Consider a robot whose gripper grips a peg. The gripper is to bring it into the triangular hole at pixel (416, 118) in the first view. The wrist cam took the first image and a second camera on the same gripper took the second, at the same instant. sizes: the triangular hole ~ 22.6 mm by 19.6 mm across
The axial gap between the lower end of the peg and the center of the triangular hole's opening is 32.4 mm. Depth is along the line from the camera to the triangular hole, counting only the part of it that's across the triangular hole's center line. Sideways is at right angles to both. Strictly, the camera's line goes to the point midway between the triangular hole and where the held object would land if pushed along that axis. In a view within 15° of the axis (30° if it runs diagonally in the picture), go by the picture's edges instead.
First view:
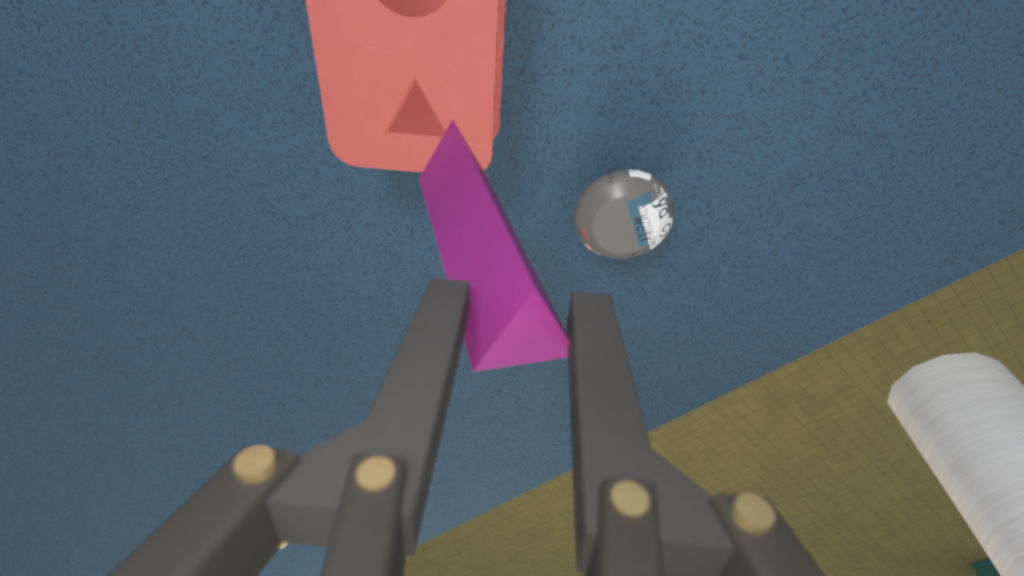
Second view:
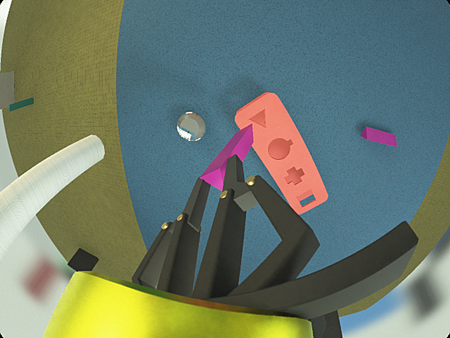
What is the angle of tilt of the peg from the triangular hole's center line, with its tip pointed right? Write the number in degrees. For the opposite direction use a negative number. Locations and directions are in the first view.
-17
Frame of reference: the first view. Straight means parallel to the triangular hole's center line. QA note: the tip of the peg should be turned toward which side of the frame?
Right
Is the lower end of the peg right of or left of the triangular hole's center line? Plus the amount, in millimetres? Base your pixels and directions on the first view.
17 mm right
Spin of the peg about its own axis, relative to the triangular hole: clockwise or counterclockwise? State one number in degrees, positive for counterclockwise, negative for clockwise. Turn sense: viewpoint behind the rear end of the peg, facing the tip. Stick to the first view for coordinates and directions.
0
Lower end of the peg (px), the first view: (453, 158)
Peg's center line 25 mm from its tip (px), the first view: (468, 195)
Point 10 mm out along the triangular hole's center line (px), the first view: (410, 127)
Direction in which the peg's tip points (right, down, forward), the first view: [-0.26, -0.61, 0.75]
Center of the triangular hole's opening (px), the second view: (259, 118)
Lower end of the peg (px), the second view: (247, 132)
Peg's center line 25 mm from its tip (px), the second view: (240, 142)
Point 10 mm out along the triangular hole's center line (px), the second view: (260, 119)
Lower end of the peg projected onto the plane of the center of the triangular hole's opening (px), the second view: (247, 126)
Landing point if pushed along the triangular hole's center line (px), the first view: (467, 123)
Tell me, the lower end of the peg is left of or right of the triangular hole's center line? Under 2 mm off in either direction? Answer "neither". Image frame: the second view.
Left
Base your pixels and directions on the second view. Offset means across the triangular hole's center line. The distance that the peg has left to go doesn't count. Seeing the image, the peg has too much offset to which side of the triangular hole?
The left
